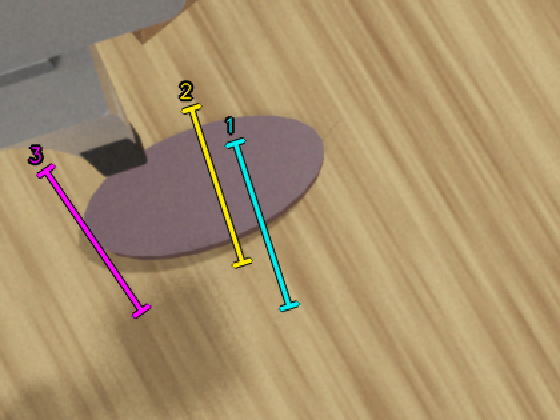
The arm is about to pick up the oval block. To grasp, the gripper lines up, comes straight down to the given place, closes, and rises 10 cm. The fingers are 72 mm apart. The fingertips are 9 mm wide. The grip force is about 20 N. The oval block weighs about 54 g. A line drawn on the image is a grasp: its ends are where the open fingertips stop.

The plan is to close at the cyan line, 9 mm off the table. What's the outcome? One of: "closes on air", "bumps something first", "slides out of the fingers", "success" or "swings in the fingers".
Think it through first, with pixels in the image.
Open fingertips: (235, 143) and (289, 306)
Way in: a finger hits the oval block at (241, 118).
Answer: bumps something first
